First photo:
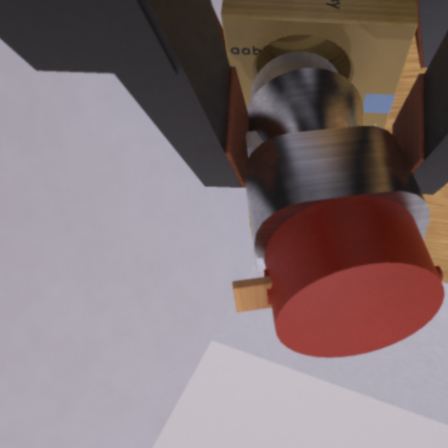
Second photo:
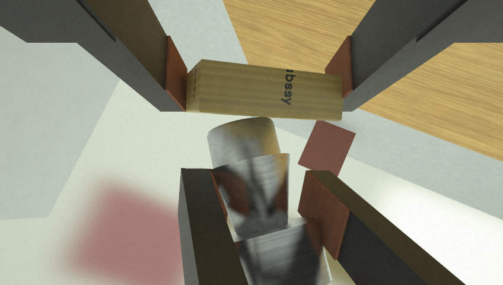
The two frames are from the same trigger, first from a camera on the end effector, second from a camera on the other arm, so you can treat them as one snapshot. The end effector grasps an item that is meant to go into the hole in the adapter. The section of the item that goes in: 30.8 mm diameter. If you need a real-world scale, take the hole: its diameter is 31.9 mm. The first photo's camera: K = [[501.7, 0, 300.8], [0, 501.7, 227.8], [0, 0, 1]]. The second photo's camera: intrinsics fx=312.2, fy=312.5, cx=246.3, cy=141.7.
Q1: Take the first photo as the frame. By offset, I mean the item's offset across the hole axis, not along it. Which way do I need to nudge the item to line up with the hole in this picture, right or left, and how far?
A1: Right, 2.3 mm
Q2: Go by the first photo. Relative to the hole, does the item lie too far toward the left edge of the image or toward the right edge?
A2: It lies too far toward the left edge.
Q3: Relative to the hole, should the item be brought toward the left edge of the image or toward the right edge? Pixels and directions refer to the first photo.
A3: It should be brought toward the right edge.
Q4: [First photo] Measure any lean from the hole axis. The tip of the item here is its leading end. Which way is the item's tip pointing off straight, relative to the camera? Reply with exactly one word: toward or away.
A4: away
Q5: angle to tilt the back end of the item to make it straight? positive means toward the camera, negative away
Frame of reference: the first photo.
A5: -18°
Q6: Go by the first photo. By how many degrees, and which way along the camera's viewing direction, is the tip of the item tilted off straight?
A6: 18° away from the camera
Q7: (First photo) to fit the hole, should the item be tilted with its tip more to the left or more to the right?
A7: right
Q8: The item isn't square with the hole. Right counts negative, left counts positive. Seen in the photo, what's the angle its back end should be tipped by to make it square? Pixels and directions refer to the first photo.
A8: 11°
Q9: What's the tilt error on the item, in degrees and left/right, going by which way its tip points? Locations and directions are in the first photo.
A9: 11° left
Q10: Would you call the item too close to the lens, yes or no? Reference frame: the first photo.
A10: No
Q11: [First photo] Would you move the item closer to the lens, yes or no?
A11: Yes
